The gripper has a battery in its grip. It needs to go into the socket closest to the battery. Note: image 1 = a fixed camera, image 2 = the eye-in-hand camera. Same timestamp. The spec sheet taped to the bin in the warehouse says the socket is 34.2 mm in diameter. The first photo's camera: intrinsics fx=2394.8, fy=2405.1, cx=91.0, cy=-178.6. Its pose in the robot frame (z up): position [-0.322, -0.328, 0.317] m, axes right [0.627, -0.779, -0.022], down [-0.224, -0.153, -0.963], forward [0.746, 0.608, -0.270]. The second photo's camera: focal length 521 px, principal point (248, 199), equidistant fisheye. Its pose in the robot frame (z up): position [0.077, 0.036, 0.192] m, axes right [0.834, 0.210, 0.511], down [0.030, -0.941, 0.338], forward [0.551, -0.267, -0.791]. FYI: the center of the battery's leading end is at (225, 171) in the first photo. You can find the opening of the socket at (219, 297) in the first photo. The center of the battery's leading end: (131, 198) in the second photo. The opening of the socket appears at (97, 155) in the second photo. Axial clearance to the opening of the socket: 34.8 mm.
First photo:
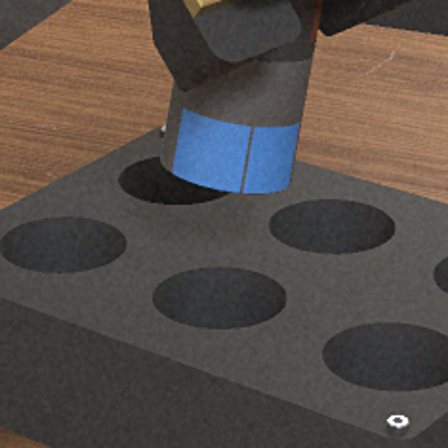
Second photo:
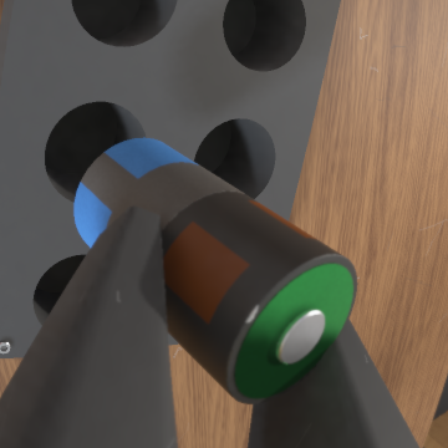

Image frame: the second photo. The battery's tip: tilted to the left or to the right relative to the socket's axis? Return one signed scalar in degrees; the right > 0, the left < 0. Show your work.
Tip at (131, 198)
50 mm back along its center line: (259, 303)
If it were straight, that would be at (223, 292)
The difference has a component of 40.3 px to the right
At about 4.9 px/mm, that's 40.3 / 4.9 = 8.2 mm
Its rear end leans asin(8.2 / 50) = 9° that way, so its tip points to the left
Answer: -9
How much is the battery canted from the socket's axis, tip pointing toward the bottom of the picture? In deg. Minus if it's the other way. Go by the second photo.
-7
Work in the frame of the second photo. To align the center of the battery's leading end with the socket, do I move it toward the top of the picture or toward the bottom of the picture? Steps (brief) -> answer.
Tip at (131, 198), socket at (97, 155)
Gap along the axis ≈ 34.8 mm
Pushed straight in, it lands at (97, 161)
Its miss has a component of 5.8 px toward the bottom of the picture
Scale that way ≈ 3.02 px/mm
Offset = 5.8 / 3.02 = 1.9 mm
Answer: up
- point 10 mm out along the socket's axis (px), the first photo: (219, 261)
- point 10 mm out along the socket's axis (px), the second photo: (105, 163)
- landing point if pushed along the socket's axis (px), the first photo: (226, 299)
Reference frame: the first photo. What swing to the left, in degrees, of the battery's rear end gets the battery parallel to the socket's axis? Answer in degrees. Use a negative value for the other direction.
10
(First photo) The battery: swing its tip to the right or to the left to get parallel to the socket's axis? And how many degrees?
right, 10°
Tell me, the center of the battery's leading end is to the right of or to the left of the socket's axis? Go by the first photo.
right
